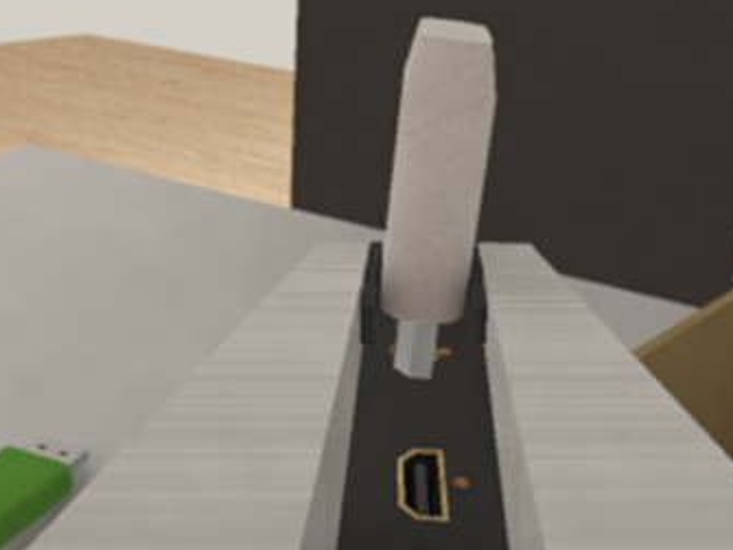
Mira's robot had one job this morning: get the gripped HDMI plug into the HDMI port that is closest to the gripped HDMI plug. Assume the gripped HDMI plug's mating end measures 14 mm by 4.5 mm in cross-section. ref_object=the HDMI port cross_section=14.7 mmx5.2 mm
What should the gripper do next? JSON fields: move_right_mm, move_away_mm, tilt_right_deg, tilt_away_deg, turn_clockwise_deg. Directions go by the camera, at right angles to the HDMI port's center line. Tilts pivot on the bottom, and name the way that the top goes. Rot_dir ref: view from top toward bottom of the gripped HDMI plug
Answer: {"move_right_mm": 2.9, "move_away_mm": 0.4, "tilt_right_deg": -2, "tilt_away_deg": 0, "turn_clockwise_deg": -2}
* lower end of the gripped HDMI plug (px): (412, 352)
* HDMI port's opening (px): (421, 482)
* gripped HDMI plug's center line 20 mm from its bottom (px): (431, 205)
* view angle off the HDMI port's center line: 54.9 degrees
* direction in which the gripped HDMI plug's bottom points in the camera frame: [-0.13, 0.93, 0.35]
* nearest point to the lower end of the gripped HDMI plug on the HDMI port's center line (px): (434, 352)
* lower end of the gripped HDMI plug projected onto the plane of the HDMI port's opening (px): (400, 482)
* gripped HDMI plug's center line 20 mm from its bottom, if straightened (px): (425, 205)
